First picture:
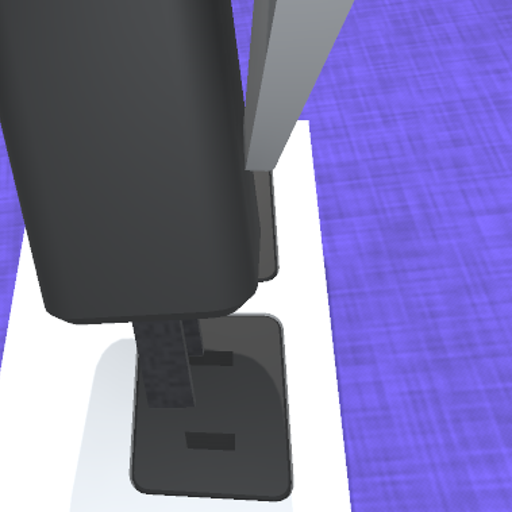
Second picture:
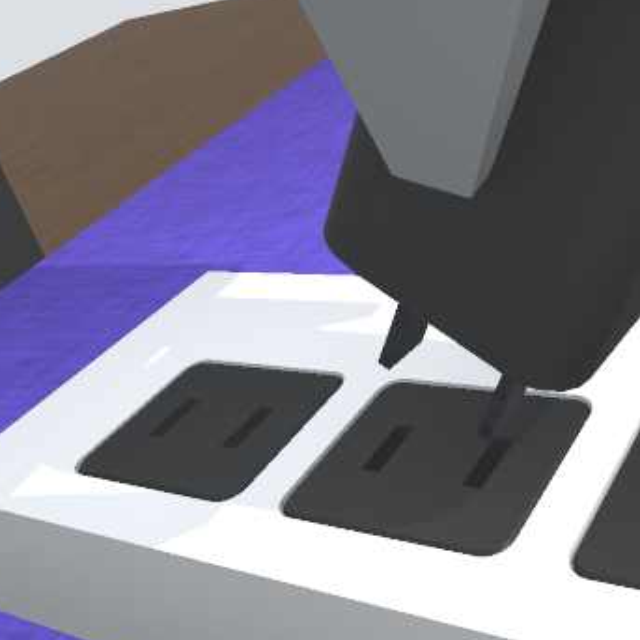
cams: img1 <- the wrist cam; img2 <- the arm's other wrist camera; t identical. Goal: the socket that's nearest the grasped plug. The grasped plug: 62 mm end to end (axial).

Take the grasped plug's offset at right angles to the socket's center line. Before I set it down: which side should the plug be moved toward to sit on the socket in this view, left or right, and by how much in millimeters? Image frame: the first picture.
Right, 4 millimeters
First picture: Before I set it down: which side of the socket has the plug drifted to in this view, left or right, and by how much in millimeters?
Left, 4 millimeters
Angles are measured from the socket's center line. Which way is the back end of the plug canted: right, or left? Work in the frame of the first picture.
It's canted left.
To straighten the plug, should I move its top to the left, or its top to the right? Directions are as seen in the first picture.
Top to the right
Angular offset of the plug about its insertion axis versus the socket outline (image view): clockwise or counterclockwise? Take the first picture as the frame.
clockwise
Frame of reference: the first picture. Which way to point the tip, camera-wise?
Away from the camera.
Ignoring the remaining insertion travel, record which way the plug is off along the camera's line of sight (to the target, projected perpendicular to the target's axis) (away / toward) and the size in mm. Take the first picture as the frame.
Away, 1 mm
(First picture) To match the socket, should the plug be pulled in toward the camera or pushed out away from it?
Pulled in
